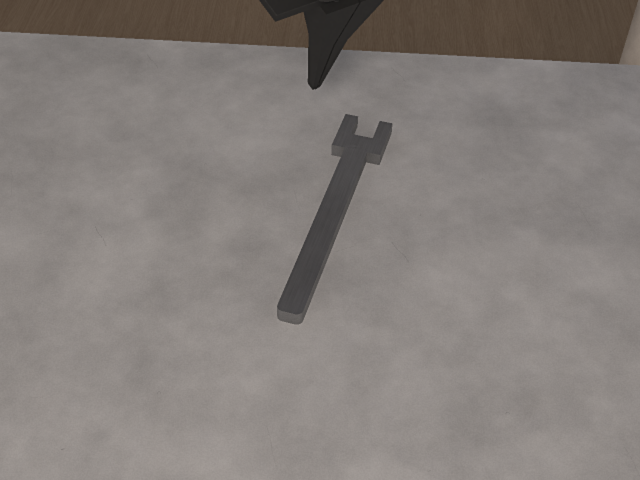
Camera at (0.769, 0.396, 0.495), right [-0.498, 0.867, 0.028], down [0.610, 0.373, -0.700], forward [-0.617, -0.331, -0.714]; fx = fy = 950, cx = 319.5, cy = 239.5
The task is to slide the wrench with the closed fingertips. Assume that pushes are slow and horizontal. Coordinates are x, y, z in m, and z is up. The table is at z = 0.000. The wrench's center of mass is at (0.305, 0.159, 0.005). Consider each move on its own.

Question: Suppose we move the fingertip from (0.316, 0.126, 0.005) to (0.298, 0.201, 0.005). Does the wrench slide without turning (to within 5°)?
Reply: No.

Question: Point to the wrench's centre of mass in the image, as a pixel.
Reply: (336, 201)

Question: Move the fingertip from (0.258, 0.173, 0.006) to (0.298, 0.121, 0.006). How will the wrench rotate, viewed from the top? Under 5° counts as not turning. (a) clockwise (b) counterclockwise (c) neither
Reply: b

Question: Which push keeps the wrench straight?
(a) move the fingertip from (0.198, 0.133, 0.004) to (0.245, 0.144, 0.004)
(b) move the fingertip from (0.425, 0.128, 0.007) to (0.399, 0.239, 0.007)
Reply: (a)

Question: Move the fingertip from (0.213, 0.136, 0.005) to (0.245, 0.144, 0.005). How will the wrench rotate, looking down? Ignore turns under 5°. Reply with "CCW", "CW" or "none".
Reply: none

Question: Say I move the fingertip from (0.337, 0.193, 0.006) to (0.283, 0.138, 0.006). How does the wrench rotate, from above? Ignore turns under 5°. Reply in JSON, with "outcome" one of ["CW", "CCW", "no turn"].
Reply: {"outcome": "no turn"}

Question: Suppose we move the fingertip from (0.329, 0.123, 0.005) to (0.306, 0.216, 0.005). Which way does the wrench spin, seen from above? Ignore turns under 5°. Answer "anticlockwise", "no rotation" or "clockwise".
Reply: anticlockwise

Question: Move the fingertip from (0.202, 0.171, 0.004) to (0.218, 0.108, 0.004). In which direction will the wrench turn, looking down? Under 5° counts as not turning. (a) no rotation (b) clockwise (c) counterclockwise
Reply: c

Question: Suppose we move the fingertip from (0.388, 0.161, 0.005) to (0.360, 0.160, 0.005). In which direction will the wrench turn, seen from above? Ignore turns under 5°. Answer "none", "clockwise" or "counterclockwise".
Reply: none
